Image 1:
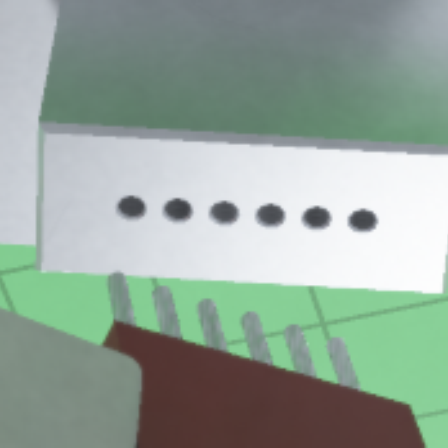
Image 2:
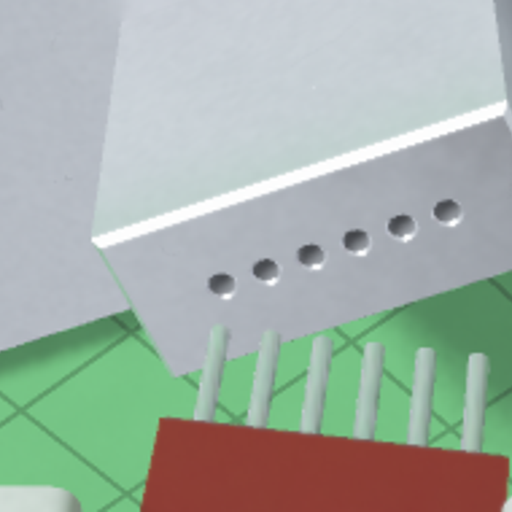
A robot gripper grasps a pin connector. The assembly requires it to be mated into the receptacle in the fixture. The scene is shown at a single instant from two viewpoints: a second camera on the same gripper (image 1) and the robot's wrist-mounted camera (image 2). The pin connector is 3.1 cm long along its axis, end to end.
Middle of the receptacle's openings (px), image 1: [247, 214]
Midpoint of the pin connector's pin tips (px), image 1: [228, 313]
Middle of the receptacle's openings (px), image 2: [333, 250]
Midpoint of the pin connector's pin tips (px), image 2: [349, 345]
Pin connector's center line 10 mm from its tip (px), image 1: [264, 443]
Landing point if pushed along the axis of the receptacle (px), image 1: [232, 215]
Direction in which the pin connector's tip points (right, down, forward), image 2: [0.13, -0.61, 0.79]
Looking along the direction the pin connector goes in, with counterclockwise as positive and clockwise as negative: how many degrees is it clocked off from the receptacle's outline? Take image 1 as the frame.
-23°
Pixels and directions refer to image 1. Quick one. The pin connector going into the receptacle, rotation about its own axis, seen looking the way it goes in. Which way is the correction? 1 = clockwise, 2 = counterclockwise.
2
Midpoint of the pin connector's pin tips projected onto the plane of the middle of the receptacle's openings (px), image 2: [346, 243]
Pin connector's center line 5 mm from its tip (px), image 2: [336, 434]
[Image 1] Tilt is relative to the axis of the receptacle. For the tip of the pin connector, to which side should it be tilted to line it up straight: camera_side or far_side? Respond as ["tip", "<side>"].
["tip", "camera_side"]
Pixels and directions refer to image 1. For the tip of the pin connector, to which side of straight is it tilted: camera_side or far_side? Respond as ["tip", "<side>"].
["tip", "far_side"]
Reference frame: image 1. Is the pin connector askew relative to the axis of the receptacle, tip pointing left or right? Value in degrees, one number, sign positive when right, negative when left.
-12
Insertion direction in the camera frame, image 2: [0.00, -0.44, 0.90]
